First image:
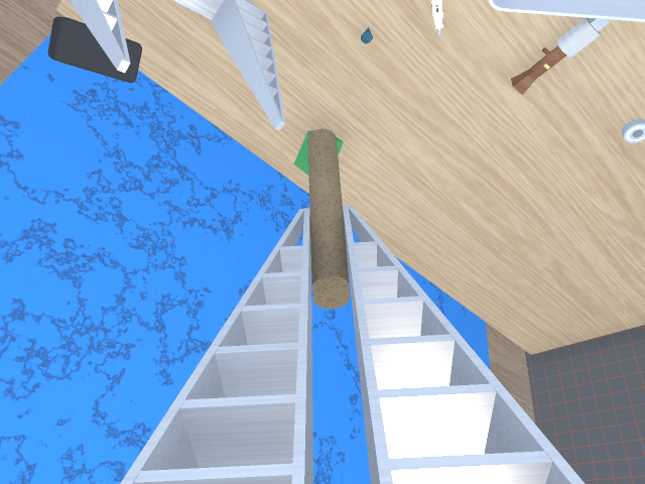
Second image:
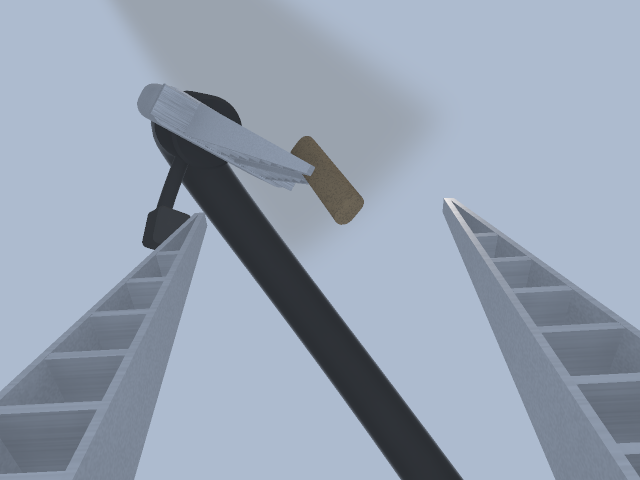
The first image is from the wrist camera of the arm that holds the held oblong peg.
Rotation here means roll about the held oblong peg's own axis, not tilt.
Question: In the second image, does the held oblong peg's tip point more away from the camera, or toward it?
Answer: toward
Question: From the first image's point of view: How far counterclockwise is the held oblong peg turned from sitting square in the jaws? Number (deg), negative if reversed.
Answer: 0
